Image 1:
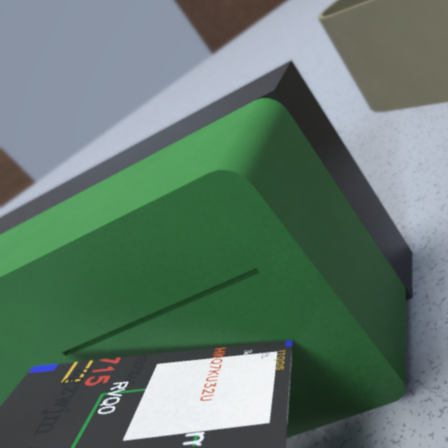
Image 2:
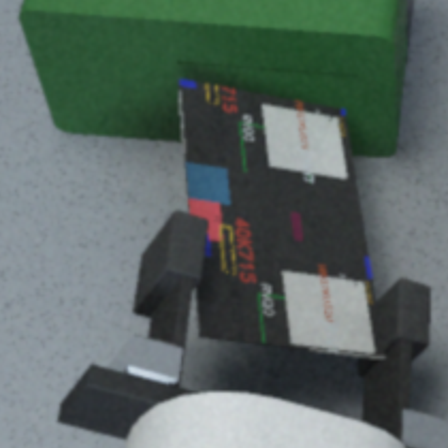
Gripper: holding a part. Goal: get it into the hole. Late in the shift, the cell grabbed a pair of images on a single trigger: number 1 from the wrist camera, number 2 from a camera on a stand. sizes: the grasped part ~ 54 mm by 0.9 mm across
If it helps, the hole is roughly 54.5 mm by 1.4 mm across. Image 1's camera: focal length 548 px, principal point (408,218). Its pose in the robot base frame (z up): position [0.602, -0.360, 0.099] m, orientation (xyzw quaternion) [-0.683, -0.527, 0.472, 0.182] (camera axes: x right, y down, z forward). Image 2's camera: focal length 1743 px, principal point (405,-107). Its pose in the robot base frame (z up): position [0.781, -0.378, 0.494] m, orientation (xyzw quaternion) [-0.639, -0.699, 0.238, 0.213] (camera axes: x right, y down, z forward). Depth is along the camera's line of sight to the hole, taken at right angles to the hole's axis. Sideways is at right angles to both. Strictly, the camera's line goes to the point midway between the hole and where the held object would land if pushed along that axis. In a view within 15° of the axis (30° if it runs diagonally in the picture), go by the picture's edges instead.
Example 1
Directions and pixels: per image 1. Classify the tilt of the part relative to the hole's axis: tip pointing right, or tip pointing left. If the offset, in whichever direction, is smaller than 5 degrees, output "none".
none
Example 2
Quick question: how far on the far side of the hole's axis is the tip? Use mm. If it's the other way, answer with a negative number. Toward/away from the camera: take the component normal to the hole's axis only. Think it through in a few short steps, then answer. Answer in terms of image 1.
Image 1: tip at (167,354), hole at (155,314)
Image 2: tip at (263,94), hole at (267,69)
Let g be the gap along the axis, d the offset away from image 1's camera, and s the offset to the right in image 1
s ≈ 5.9 mm
In image 1 it looks 6.6 mm out along the axis: 0.75 g + 0.66 d - 0.02 s = 6.6
In image 2 it looks -0.1 mm across the axis (right is positive): -0.77 d + 0.64 s = -0.1
Solving: g = 4.5 mm, d = 5.0 mm
=> 5.0
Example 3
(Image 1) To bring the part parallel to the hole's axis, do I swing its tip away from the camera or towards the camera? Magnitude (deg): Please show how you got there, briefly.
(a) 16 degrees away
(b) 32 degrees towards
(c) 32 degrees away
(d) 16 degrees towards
Tip at (167,354)
20 mm back along its center line: (140,415)
If it were straight, that would be at (128,434)
The difference has a component of 17.9 px towards the camera
At about 3.27 px/mm, that's 17.9 / 3.27 = 5.5 mm
Its tail end leans asin(5.5 / 20) = 16° that way, so its tip points away from the camera
=> d
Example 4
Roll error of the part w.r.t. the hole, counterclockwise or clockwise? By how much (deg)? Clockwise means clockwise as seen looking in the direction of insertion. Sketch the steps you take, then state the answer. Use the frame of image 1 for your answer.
Across its tip, its midline runs from (40,367) to (286,341)
Matched to the hole, that would run from (67,410) to (268,297)
So it's rolled about 27° clockwise
=> Clockwise, 27 degrees
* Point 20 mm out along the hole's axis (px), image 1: (114,389)
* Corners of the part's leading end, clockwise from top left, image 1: (40,365), (286,340), (286,343), (41,368)
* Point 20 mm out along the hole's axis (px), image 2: (258,127)
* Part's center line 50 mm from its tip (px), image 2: (280,234)
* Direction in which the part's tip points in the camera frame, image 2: [-0.15, -0.70, 0.70]
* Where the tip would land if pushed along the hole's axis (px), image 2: (265,82)
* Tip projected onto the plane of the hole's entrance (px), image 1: (174,339)
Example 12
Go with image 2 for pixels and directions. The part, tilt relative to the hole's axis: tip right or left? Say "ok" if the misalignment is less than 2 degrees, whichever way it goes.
Left
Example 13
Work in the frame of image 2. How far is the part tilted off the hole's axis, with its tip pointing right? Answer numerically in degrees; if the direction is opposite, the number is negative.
-13
